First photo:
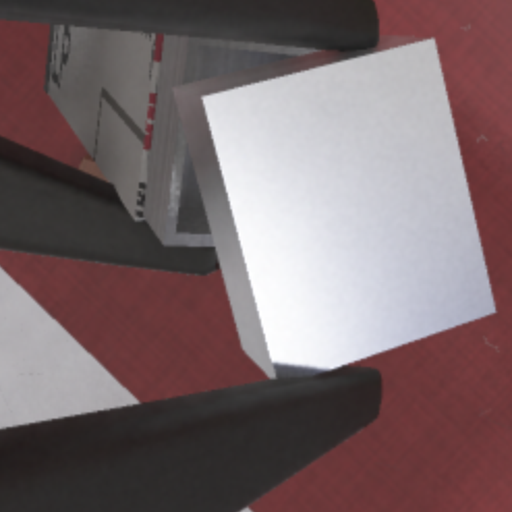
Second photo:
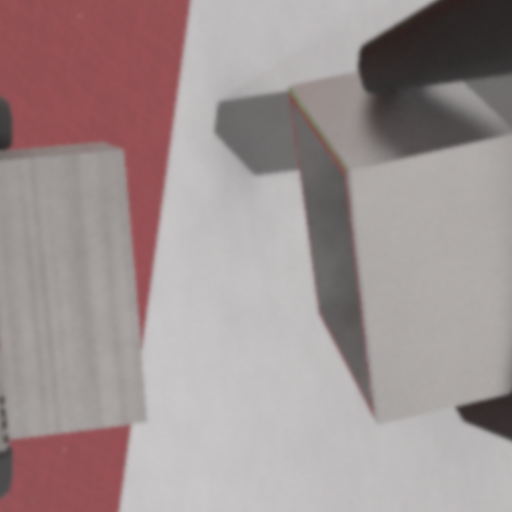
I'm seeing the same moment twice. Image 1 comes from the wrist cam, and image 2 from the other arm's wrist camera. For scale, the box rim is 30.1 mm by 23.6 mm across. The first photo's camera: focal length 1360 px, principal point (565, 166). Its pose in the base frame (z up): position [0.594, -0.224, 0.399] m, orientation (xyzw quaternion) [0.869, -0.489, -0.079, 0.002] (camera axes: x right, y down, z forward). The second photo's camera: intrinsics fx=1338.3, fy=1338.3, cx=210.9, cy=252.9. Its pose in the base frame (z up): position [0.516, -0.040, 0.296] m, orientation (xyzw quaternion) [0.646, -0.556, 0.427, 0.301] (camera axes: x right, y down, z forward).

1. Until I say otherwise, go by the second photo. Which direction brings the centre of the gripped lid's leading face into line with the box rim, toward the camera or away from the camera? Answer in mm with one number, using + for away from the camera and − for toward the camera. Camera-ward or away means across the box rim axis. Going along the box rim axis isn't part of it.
0
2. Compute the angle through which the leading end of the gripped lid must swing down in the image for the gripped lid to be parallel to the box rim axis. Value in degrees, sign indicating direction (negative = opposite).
-7
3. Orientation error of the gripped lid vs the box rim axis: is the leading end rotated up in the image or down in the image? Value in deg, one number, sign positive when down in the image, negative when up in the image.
+7
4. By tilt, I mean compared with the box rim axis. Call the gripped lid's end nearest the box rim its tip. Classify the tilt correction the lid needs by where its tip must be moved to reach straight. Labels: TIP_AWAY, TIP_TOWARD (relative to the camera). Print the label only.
TIP_TOWARD
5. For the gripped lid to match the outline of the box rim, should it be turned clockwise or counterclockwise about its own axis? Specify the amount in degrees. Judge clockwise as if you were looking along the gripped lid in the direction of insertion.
20° clockwise
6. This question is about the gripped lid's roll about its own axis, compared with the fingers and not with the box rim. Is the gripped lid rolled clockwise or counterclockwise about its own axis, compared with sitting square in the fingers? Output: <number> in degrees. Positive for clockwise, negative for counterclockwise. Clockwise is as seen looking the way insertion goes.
-15
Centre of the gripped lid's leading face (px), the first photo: (313, 190)
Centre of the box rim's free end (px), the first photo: (261, 145)
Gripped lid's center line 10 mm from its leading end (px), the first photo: (335, 200)
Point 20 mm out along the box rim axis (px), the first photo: (302, 180)
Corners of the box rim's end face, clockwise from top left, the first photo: (189, 30), (355, 49), (326, 251), (163, 245)
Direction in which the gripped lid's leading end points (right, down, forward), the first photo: [-0.43, -0.11, 0.90]
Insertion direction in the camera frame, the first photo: [-0.46, -0.24, 0.86]
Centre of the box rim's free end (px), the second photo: (123, 273)
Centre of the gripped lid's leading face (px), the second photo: (330, 251)
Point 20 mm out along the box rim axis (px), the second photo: (289, 256)
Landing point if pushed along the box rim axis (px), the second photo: (123, 273)
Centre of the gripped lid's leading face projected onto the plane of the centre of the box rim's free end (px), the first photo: (260, 145)
